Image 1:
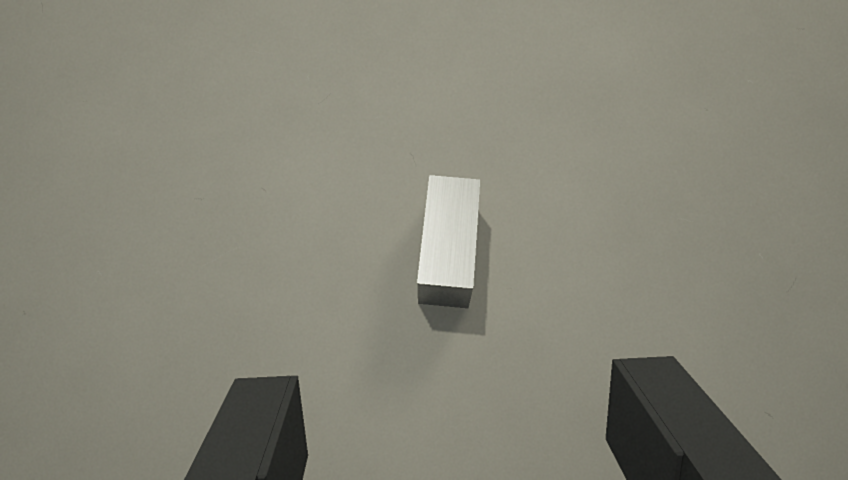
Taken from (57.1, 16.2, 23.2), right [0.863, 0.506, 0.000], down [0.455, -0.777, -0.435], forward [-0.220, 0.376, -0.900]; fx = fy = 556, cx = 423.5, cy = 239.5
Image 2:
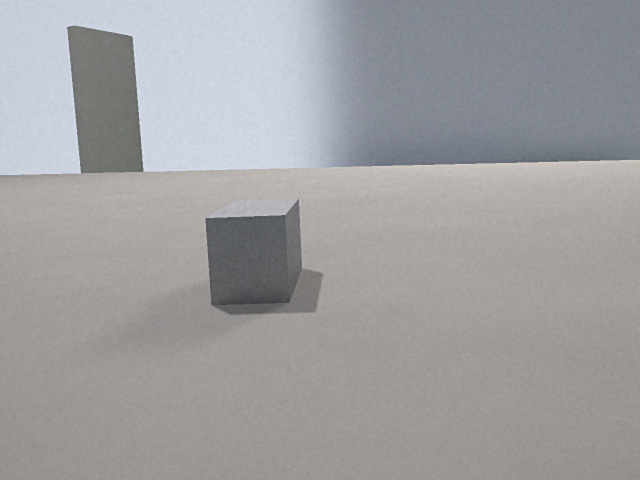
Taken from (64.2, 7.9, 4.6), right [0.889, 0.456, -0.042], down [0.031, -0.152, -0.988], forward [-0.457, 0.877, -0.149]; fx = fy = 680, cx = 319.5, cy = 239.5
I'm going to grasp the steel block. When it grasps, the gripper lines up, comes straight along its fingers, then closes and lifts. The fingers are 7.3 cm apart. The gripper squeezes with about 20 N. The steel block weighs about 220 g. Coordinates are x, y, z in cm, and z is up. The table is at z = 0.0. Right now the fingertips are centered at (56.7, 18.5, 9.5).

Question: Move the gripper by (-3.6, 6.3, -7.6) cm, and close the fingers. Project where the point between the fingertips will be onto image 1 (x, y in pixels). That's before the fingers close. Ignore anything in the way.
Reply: (444, 259)

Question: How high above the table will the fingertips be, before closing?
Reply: 1.9 cm

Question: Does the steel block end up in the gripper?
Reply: Yes

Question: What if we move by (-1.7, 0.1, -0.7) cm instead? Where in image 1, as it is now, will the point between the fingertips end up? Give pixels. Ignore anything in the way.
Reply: (400, 374)

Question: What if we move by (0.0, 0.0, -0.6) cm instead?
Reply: (455, 410)
